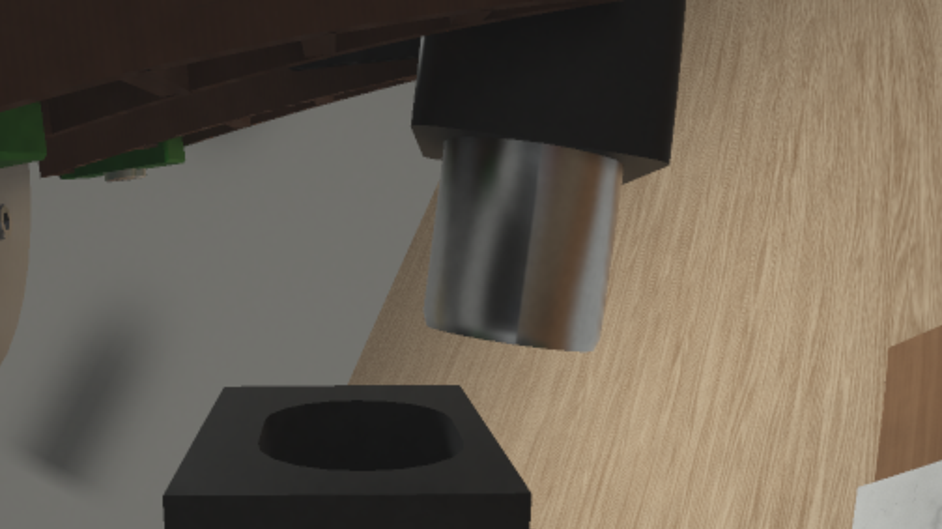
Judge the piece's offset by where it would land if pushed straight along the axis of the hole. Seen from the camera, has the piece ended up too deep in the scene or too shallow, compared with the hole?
Too shallow
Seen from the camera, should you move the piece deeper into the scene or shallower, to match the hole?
Deeper
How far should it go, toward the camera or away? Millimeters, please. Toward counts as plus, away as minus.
-3.0 mm
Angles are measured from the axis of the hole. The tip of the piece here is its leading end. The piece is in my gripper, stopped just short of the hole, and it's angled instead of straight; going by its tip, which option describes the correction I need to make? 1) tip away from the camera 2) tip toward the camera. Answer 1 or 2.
1
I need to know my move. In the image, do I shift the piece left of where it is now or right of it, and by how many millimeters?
Left of it, 17.1 mm
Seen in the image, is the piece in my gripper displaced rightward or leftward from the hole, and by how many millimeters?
Rightward, 17.1 mm
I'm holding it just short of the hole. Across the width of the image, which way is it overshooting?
To the right.
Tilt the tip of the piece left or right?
Right
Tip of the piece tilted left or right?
Left
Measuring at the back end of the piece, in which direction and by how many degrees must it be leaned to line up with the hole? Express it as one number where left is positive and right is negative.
+7°
